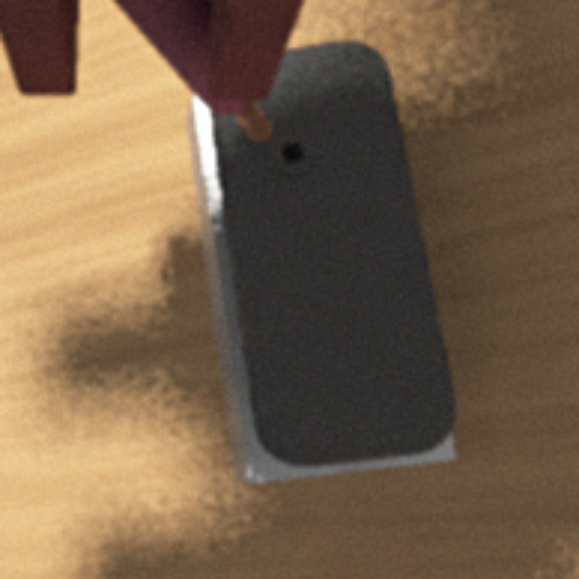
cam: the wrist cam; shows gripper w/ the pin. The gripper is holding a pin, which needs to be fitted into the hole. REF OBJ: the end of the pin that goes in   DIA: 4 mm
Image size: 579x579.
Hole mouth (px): [292, 150]
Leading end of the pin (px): [269, 141]
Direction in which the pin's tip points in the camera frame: [0.40, 0.16, 0.90]
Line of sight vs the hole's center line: 21 degrees
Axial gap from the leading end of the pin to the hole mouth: 10.2 mm
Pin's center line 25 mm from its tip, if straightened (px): [276, 79]
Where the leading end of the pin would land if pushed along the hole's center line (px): [266, 160]
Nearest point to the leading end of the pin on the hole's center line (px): [296, 130]
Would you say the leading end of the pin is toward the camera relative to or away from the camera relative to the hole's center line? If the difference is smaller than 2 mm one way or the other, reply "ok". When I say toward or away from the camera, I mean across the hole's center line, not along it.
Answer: Toward
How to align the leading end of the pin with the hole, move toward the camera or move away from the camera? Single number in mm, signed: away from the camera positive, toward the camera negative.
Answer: +2.7
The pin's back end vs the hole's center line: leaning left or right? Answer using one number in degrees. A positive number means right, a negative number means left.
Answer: -16
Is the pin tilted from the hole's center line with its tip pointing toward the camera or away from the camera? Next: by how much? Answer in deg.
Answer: Away, 4 degrees
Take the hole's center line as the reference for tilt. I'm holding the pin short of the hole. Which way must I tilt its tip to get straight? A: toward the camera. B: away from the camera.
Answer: A
